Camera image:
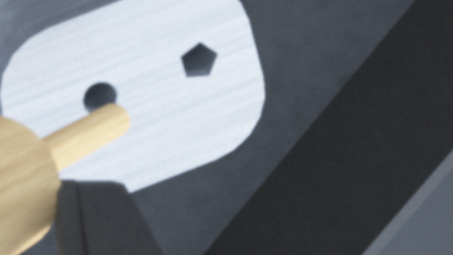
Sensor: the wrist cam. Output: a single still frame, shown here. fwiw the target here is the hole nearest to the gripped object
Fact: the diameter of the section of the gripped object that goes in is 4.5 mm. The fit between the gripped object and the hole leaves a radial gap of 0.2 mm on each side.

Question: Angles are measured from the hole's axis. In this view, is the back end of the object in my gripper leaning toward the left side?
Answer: Yes

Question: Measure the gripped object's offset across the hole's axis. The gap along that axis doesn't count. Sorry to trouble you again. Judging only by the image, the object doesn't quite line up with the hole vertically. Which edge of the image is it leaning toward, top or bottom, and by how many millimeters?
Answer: Top, 2.6 mm

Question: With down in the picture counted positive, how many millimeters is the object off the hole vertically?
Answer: -2.6 mm

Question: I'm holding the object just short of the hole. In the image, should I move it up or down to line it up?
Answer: down

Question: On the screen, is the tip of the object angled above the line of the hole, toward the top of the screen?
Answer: No

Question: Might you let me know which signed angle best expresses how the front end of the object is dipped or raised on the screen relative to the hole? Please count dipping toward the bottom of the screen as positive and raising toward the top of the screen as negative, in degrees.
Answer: +11°

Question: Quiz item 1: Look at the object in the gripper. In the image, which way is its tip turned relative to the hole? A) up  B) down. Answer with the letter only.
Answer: B

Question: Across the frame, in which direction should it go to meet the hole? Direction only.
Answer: right

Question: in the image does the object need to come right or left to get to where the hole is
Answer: right

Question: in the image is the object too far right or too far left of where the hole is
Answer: too far left
